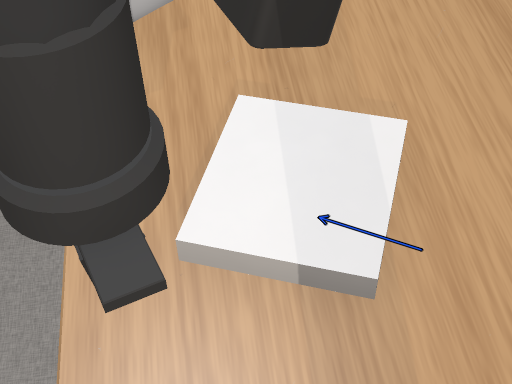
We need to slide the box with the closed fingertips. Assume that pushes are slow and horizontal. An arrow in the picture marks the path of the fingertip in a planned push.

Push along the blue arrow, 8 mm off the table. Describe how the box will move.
It slides, and turns clockwise by about 15° (seen from above).
